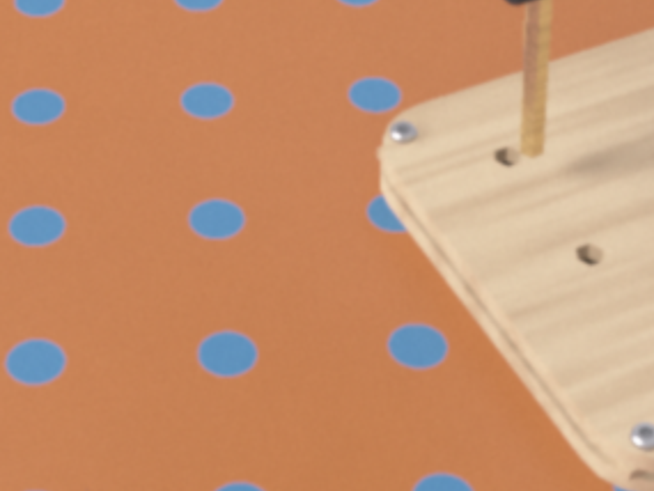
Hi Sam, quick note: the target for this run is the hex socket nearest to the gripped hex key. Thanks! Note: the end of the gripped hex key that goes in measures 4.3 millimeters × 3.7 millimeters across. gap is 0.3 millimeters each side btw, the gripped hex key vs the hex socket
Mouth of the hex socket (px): [508, 156]
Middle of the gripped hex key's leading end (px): [531, 149]
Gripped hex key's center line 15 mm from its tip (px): [535, 80]
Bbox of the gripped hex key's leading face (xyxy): [519, 141, 543, 159]
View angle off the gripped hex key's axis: 45°

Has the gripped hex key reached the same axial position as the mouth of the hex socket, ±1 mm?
No
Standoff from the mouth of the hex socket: 6.5 mm
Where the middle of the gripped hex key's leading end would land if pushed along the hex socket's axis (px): [527, 179]

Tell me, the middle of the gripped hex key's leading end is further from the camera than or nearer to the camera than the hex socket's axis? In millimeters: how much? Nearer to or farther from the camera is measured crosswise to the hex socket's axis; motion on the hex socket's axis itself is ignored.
4.8 mm nearer

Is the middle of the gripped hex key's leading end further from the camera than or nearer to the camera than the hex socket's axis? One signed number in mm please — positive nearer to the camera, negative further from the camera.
+4.8

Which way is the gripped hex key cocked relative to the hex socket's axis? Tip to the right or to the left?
Right

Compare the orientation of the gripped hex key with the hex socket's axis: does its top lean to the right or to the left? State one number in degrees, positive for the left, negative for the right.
+3

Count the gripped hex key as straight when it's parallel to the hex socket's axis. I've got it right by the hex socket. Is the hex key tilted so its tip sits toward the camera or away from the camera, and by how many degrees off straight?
Tip away from the camera, 3°

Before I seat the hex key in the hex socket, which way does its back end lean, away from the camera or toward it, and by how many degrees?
Toward the camera, by 3 degrees.

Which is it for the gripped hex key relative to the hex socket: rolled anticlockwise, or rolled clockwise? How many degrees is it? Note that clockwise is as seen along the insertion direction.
Can't tell exactly from this view: somewhere between 22° clockwise and 8° anticlockwise. A closer look or another angle would help.
